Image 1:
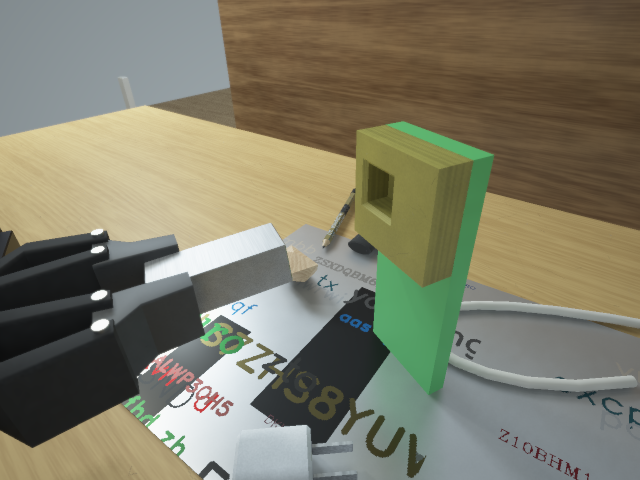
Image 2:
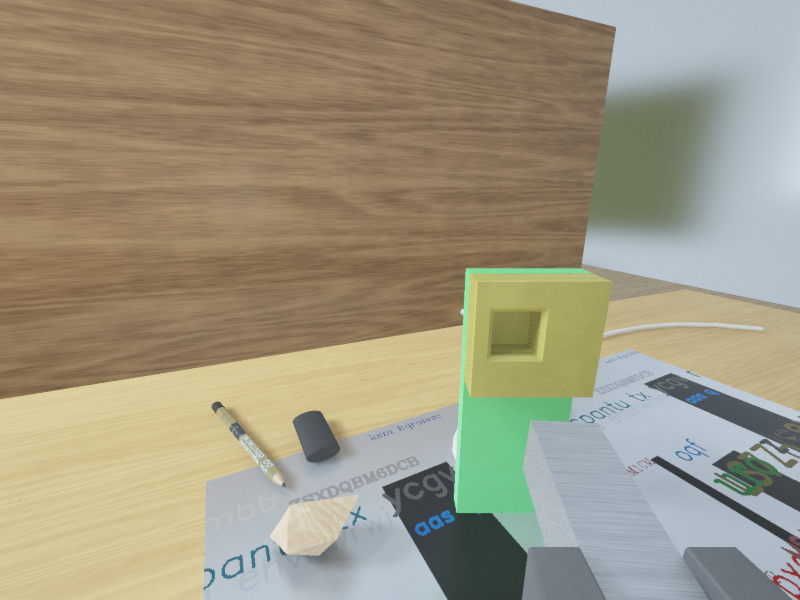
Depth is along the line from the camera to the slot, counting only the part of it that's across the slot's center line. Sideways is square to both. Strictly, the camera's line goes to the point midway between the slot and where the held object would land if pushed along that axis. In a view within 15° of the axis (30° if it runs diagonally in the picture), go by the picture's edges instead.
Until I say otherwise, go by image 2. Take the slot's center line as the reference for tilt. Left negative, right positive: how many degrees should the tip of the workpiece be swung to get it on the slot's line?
-7°
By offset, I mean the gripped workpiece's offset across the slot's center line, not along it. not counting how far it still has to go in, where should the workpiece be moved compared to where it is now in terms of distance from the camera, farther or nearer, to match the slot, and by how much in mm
nearer, 13 mm
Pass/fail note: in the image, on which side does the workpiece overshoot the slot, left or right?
Left
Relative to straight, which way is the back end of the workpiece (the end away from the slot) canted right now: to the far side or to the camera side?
Far side
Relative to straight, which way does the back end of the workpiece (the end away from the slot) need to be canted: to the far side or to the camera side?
Camera side
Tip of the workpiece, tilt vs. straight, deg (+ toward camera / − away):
2°
